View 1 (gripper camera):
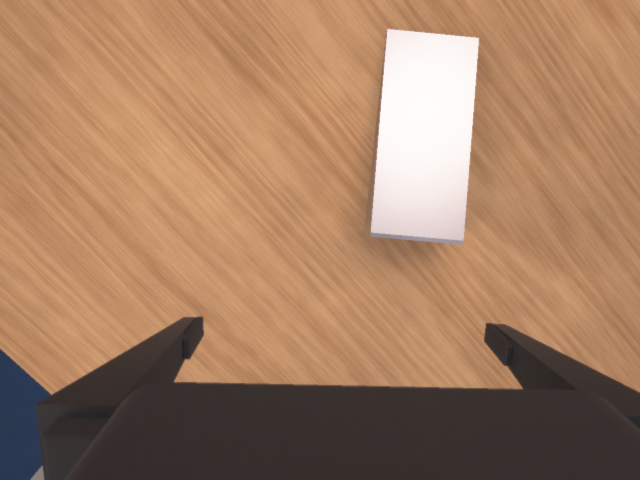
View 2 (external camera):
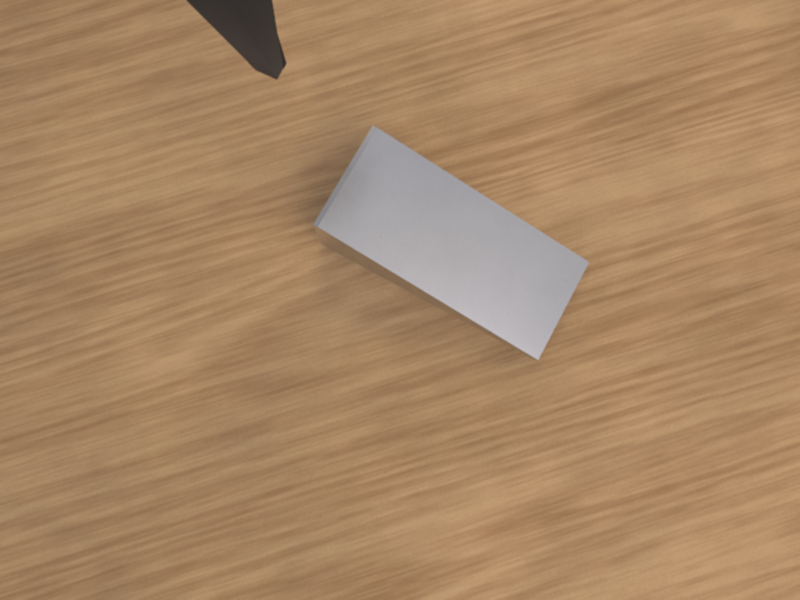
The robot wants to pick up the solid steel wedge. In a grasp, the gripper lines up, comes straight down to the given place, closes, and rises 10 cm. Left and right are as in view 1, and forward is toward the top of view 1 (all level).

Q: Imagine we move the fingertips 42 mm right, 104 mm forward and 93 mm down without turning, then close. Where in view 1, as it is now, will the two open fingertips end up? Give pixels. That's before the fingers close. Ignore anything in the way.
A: [333, 31] and [521, 37]

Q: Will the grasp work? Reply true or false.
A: false

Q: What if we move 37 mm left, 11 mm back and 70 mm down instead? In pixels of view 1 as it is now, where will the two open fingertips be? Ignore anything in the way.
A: [160, 288] and [348, 292]

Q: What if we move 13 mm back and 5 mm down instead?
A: [210, 355] and [475, 361]

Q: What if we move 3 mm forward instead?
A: [203, 315] and [485, 322]

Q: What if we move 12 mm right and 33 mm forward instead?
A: [238, 218] and [533, 225]

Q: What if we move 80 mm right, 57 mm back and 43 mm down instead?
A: [423, 409] and [624, 413]

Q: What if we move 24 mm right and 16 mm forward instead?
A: [281, 274] and [568, 280]

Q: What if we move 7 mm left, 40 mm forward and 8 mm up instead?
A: [162, 199] and [478, 207]

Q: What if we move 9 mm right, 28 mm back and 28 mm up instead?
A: [219, 468] and [547, 474]
